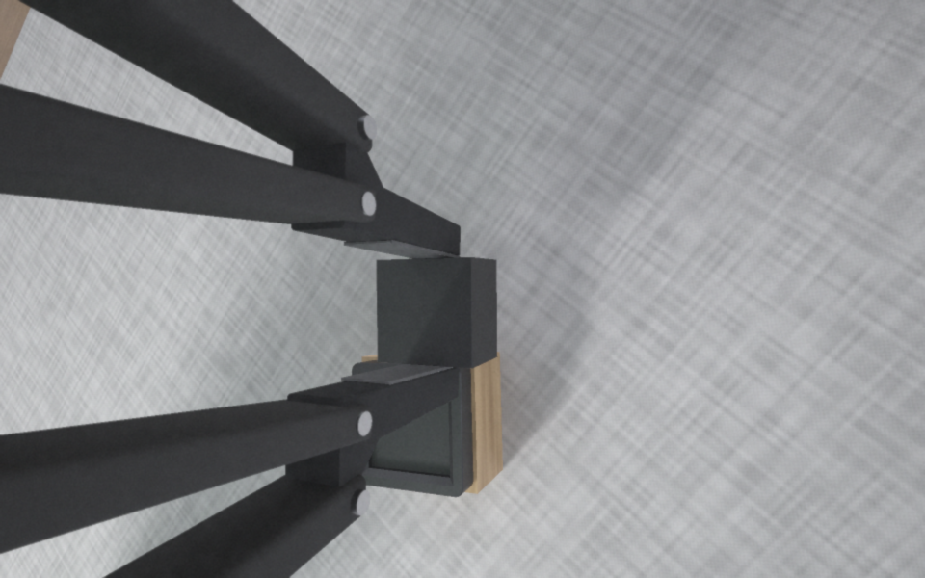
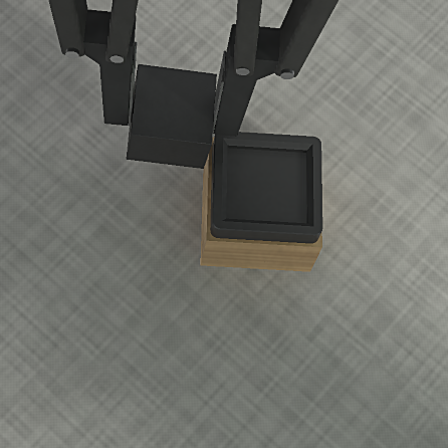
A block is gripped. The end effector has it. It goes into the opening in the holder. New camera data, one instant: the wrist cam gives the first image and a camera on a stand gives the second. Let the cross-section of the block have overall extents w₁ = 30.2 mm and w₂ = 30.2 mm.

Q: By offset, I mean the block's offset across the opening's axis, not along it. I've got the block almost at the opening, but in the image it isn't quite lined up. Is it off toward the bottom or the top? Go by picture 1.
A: top
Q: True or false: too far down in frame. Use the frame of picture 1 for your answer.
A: False
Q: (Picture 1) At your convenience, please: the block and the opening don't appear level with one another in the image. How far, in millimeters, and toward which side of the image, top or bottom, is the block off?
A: Toward the top, 33.8 mm
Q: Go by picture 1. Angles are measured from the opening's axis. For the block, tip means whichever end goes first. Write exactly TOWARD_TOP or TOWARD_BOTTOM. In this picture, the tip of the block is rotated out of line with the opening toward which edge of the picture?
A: TOWARD_TOP
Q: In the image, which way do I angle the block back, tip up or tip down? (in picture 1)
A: Tip down
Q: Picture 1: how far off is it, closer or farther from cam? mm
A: closer, 28.0 mm
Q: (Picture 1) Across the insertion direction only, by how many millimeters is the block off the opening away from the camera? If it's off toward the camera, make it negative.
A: -28.0 mm
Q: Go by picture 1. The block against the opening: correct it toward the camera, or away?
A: away
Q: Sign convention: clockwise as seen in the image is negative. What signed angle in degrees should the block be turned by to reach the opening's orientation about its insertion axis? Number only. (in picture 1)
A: 2
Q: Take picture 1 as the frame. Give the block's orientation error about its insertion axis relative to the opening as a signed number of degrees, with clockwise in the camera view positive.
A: 2°
